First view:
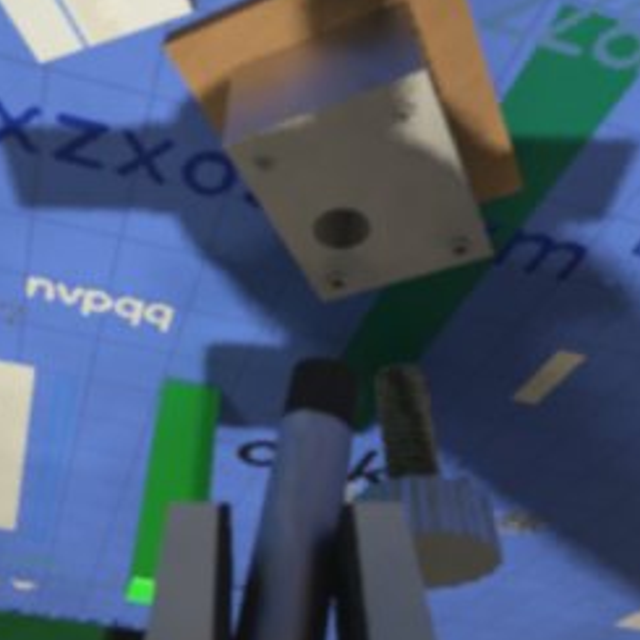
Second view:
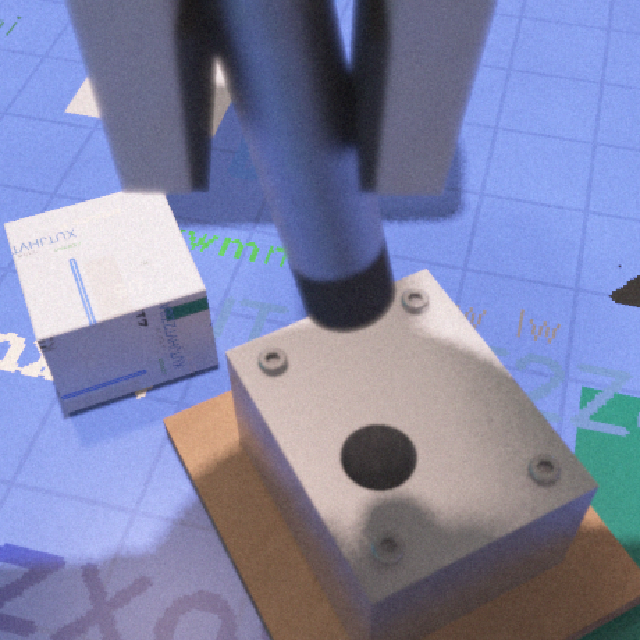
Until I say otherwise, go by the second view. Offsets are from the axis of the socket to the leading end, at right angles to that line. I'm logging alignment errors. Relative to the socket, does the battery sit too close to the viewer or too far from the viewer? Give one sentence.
It sits too far from the viewer.
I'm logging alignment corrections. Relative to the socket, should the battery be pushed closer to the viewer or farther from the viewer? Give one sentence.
It should be pushed closer to the viewer.
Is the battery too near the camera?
No
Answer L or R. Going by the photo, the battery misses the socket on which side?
L
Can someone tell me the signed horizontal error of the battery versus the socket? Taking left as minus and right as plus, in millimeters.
-4.5 mm
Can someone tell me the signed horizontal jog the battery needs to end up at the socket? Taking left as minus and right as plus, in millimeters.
+4.5 mm
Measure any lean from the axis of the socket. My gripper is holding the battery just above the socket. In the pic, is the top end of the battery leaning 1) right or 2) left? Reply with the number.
2
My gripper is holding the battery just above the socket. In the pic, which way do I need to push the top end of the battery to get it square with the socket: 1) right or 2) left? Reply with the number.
1
